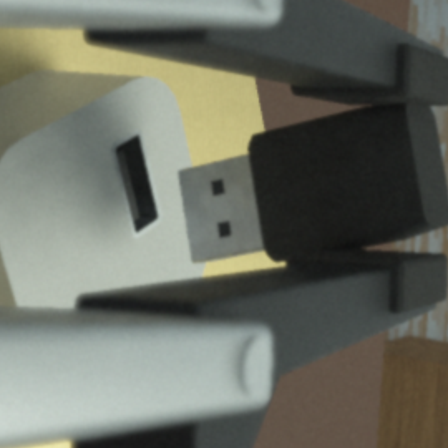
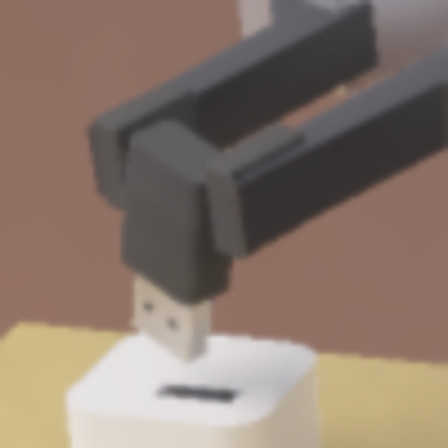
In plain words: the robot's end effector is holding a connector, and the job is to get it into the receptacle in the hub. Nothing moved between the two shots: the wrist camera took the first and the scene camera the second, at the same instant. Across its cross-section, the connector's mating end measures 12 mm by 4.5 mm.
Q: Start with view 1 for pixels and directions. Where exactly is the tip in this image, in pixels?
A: [193, 216]

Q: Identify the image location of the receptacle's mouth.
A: [137, 183]

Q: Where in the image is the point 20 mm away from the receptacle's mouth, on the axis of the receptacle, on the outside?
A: [263, 199]

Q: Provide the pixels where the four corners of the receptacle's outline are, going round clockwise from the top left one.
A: [114, 147], [138, 133], [158, 218], [135, 234]

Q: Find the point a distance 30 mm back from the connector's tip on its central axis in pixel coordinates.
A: [404, 169]

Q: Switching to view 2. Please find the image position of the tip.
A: [169, 341]

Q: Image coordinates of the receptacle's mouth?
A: [198, 393]

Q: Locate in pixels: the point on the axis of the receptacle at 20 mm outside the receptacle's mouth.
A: [187, 267]

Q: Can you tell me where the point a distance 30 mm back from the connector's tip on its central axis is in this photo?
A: [182, 171]

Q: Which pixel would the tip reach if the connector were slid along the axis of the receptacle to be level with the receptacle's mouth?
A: [174, 391]

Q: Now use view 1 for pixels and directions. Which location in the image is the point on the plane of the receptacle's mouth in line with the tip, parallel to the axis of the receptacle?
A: [144, 210]

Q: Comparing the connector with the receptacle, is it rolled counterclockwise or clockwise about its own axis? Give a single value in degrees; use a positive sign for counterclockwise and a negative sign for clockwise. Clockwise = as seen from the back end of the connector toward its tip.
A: -26

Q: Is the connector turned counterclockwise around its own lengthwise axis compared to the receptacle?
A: no

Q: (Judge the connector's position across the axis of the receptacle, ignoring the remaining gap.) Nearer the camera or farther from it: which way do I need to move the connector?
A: Nearer the camera.

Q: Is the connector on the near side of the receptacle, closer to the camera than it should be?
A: No

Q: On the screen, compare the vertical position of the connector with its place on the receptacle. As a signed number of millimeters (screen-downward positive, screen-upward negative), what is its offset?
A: +3.2 mm

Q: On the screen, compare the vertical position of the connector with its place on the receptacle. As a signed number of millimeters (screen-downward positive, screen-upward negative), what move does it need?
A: -3.2 mm

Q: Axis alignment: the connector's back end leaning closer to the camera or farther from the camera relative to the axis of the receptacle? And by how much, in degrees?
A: farther, 3°

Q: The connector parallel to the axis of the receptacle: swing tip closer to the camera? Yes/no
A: no

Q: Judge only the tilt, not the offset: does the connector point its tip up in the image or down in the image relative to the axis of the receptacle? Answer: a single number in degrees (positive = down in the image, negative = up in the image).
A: 17

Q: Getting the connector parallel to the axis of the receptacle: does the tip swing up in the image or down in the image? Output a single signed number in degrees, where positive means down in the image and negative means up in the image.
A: -17
